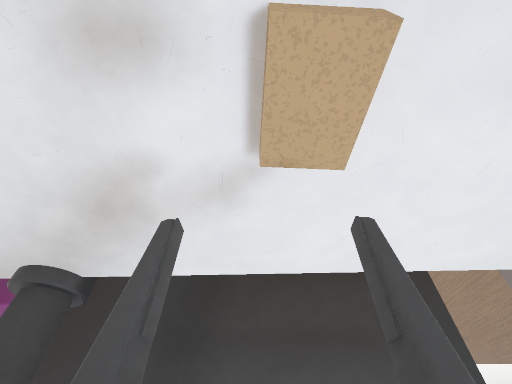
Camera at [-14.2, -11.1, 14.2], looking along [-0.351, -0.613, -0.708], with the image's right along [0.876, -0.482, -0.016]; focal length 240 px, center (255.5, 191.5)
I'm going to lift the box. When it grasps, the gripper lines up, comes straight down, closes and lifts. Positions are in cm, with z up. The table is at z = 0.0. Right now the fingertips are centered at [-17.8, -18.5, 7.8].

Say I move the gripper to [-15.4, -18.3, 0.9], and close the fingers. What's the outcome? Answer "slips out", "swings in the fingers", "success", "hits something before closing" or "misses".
success
